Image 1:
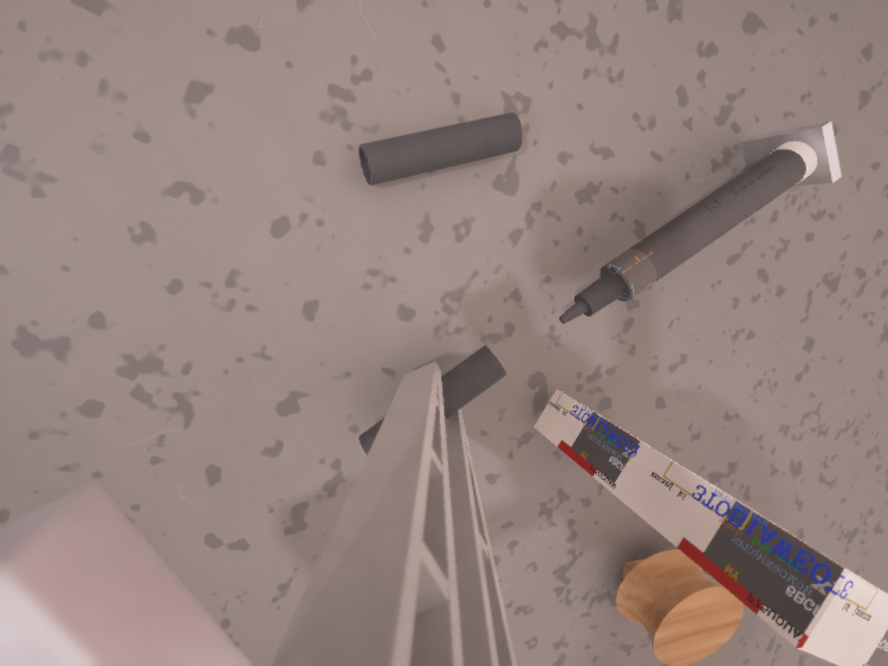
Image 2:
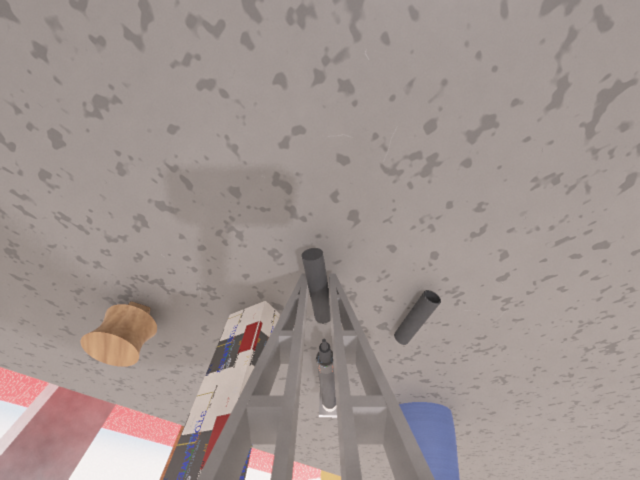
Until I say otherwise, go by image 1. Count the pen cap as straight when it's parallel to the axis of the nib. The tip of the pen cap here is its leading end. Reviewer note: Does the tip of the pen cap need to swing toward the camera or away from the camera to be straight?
The tip needs to swing 6.1° away from the camera.

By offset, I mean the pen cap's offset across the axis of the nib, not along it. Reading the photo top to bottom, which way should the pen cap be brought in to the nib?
Toward the bottom

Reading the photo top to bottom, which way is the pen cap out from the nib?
Toward the top
